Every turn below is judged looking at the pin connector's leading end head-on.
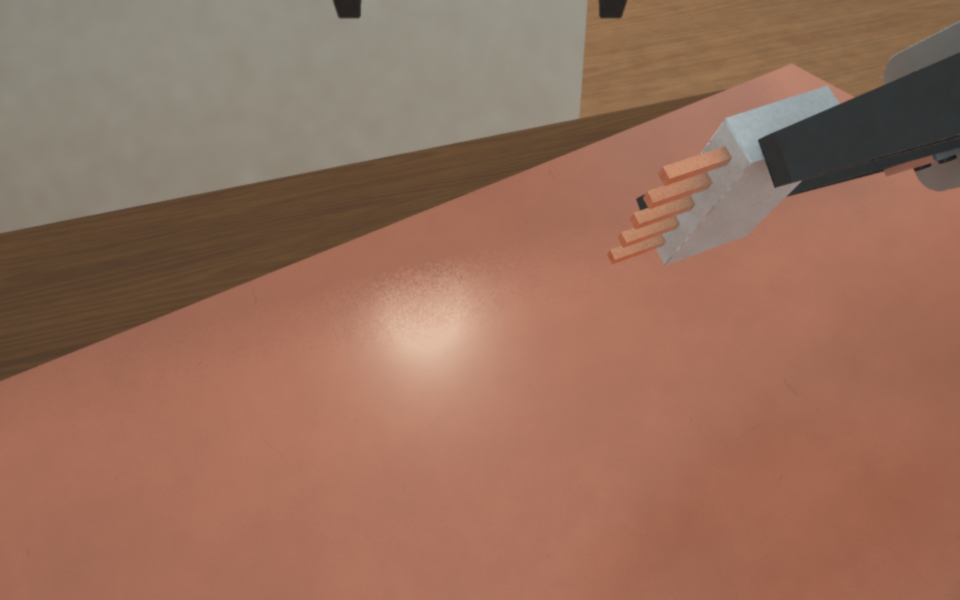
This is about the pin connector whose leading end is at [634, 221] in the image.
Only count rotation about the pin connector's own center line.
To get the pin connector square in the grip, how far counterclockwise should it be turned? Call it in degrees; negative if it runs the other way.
-18
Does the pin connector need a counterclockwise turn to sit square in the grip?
No
